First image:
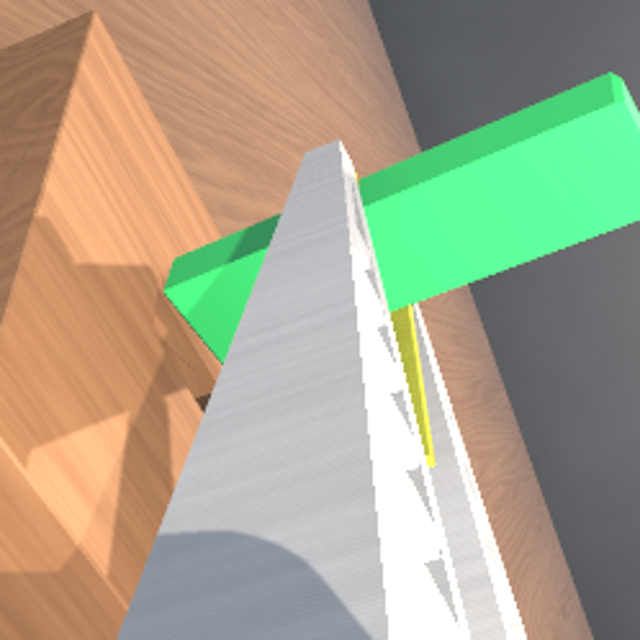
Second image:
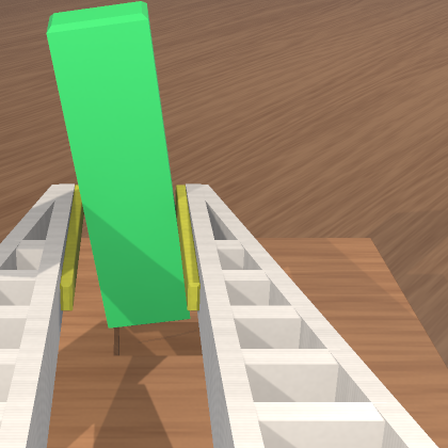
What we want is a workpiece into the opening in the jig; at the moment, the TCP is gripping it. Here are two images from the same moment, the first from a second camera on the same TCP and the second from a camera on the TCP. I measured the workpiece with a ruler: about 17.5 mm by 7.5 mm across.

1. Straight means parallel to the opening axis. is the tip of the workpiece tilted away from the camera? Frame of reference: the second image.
yes
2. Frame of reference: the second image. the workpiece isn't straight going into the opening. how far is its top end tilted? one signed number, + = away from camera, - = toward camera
-10°
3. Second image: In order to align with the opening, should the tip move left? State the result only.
no
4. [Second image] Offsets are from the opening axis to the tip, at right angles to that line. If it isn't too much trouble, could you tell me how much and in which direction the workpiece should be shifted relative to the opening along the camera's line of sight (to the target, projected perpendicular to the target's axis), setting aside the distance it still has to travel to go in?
3.5 mm toward the camera
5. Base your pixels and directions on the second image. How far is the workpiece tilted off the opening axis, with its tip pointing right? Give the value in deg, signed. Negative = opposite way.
8
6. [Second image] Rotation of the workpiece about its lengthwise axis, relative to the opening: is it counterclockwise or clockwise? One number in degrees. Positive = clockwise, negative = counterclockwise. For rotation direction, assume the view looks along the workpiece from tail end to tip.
0
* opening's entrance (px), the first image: (193, 361)
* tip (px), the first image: (196, 317)
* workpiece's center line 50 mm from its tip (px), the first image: (502, 195)
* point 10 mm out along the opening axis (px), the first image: (254, 339)
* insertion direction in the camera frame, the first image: [-0.92, 0.34, 0.21]
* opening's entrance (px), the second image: (172, 334)
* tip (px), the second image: (149, 314)
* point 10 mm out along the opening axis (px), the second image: (172, 294)
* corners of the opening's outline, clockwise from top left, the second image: (119, 318), (221, 318), (228, 352), (118, 352)
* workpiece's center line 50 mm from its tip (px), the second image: (114, 113)
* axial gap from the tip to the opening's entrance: 0.0027 m
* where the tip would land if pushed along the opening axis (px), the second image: (149, 325)
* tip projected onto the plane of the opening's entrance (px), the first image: (180, 323)
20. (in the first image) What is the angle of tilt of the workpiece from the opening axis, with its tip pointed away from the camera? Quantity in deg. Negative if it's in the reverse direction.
13
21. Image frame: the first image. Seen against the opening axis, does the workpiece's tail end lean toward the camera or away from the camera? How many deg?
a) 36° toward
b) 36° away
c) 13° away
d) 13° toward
d
